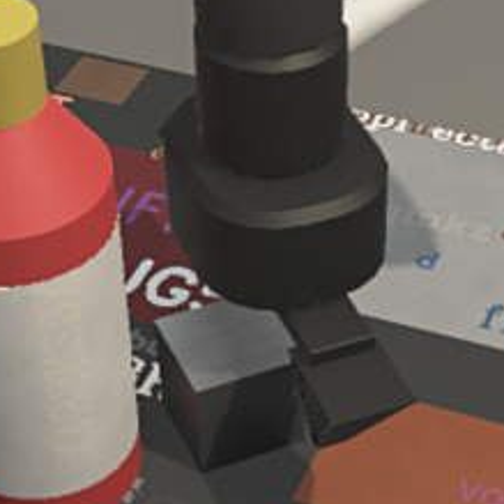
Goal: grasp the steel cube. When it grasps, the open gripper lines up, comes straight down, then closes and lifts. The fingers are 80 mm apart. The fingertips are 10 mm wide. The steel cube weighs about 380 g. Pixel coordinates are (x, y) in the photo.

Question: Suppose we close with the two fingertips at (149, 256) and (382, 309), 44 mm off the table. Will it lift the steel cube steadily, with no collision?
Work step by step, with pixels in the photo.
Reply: Way in: clear.
Between the pads: nothing. They close 8 mm short of it.
Answer: No.
